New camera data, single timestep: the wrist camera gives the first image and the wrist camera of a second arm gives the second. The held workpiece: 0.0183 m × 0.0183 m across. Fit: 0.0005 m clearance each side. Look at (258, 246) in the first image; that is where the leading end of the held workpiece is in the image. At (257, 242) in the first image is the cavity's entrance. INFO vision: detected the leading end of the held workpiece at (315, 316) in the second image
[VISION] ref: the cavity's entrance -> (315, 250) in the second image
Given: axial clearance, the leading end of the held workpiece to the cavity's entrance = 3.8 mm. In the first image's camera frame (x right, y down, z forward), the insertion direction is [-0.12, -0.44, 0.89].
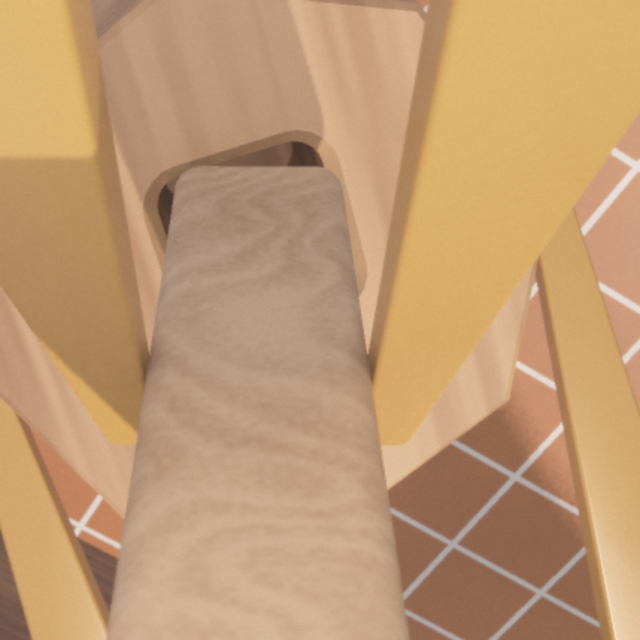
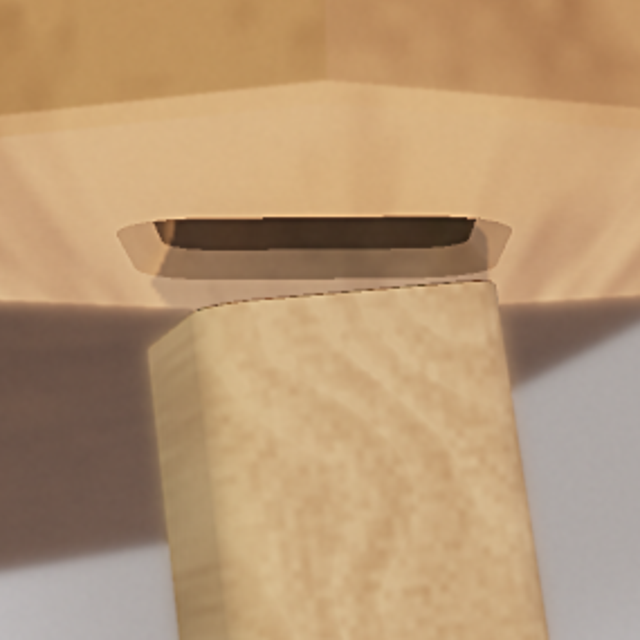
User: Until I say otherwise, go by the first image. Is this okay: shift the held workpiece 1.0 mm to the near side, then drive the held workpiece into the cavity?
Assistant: No. That move goes the wrong way. Tilt the held workpiece's tail end 7 deg right, pivoting on its tip. Turn it 16 deg counterclockwise, as seen from its tail end. Shift the held workpiece 1.0 mm to the far side. Then slide it straight in.
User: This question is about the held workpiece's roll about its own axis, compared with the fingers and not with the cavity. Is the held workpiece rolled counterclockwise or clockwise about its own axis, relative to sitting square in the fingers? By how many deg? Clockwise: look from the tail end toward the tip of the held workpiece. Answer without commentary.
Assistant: 0 deg
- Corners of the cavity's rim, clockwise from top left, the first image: (149, 189), (317, 137), (359, 293), (200, 342)
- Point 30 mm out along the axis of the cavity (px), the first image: (293, 347)
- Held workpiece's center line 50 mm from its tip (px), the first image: (258, 475)
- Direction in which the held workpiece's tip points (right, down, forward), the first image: [0.00, -0.48, 0.88]
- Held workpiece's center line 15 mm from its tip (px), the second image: (349, 572)
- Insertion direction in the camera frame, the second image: [-0.01, -0.96, 0.28]
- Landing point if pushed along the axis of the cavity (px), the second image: (315, 253)
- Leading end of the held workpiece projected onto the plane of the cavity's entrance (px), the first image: (255, 234)
